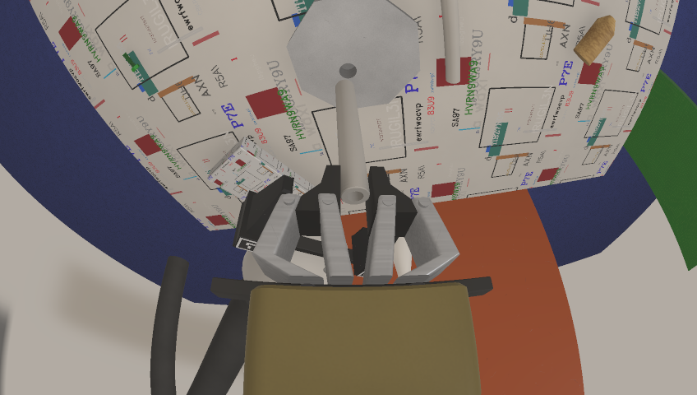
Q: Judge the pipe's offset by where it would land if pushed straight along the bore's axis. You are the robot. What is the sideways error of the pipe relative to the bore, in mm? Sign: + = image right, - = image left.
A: -2.8 mm

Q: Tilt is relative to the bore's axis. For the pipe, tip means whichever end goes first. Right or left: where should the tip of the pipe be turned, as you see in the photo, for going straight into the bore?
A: right

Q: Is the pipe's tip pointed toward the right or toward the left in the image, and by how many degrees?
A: Toward the left, 2°
